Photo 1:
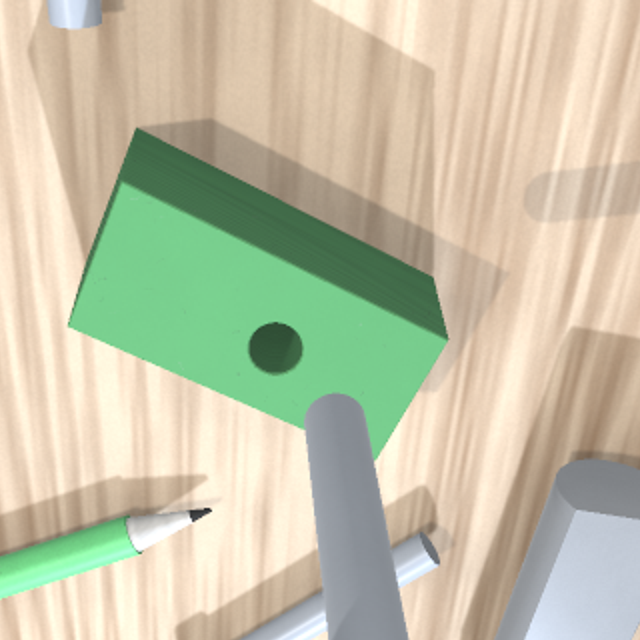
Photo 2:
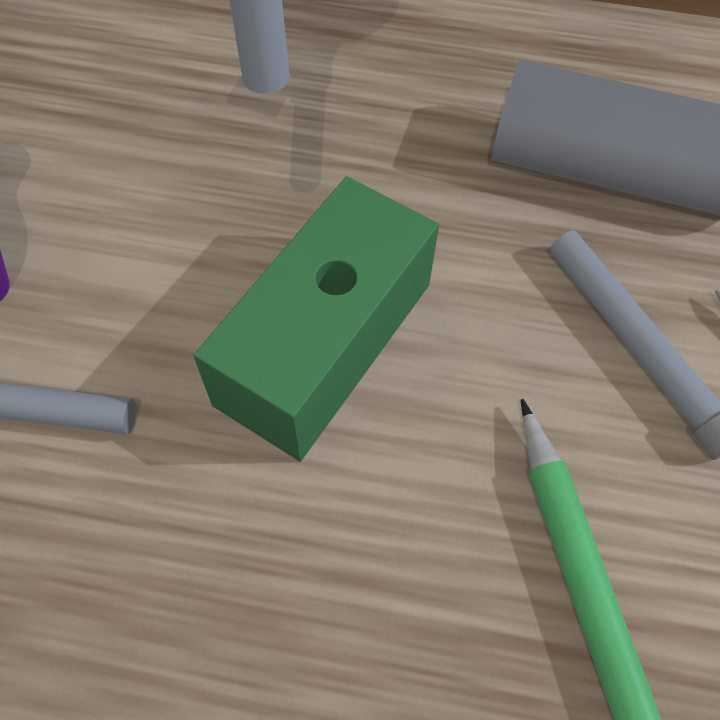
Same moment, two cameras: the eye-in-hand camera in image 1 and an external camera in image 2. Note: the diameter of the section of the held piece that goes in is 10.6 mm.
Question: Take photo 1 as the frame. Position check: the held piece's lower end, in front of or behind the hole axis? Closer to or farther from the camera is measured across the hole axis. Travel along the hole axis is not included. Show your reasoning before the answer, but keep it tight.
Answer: Photo 1: tip at [334, 421], hole at [275, 349]
Photo 2: tip at [266, 77], hole at [335, 276]
Let g be the gap along the axis, d the offset away from photo 1's camera, and s the offset to the right in photo 1
s ≈ 10.9 mm
In photo 1 it looks 11.9 mm out along the axis: 0.43 g + 0.9 d - 0.04 s = 11.9
In photo 2 it looks 45.0 mm out along the axis: 0.56 g - 0.1 d + 0.83 s = 45.0
Solving: g = 61.4 mm, d = -15.6 mm
Answer: In front
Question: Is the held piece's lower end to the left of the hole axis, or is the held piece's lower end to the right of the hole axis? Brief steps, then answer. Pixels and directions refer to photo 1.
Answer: Tip at [334, 421], hole at [275, 349]
Gap along the axis ≈ 62.0 mm
Pushed straight in, it lands at [323, 275]
Its miss has a component of 50.6 px to the right
Scale that way ≈ 4.66 px/mm
Offset = 50.6 / 4.66 = 10.9 mm
Answer: Right
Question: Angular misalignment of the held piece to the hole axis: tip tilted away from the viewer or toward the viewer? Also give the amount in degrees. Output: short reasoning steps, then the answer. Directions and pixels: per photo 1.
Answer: Tip at [334, 421]
50 mm back along its center line: [361, 591]
If it were straight, that would be at [348, 598]
The difference has a component of 5.7 px toward the viewer
At about 5.72 px/mm, that's 5.7 / 5.72 = 1.0 mm
Its back end leans asin(1.0 / 50) = 1° that way, so its tip points away from the viewer
Answer: Away, 1 deg
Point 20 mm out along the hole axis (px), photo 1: [275, 392]
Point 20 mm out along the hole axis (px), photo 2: [334, 234]
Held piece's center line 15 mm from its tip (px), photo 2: [258, 19]
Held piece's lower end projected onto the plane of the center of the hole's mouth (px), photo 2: [285, 242]
